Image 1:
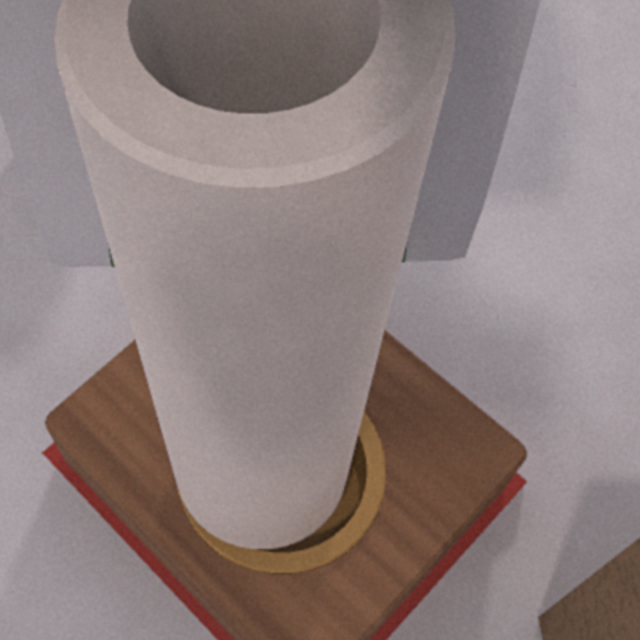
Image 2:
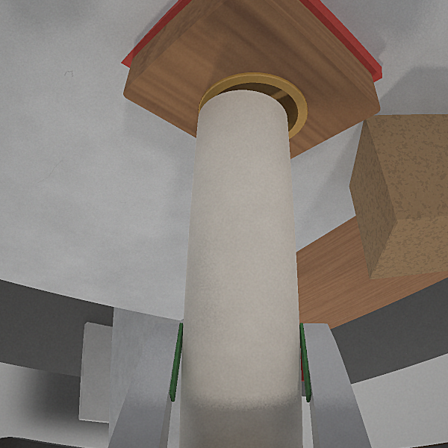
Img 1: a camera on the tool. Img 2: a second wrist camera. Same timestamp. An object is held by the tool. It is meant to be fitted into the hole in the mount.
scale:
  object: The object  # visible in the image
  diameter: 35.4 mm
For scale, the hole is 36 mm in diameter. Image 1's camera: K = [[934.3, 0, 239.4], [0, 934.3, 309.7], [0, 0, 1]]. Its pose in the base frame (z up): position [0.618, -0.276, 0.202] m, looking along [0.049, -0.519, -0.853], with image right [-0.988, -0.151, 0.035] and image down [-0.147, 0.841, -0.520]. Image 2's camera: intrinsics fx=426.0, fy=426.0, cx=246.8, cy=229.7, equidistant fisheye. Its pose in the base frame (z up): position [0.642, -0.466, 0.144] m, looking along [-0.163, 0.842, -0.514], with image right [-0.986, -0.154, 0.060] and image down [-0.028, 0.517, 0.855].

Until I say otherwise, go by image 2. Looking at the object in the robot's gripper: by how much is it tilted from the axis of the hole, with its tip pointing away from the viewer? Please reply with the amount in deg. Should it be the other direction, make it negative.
0
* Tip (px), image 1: (260, 462)
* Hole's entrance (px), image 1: (280, 466)
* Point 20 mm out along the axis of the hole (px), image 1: (282, 432)
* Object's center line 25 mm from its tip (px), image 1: (260, 419)
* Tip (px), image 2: (242, 121)
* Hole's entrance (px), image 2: (253, 115)
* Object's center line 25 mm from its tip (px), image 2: (242, 173)
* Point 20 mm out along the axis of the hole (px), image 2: (253, 154)
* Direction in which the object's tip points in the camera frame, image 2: [0.00, -0.89, 0.46]
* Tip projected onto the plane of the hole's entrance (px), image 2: (242, 115)
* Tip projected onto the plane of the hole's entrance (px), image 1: (260, 467)

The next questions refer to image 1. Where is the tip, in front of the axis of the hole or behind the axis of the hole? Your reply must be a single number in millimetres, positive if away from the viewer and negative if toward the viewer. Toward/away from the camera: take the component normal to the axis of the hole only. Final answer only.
0

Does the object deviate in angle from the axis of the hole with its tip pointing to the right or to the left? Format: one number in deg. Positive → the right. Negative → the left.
0
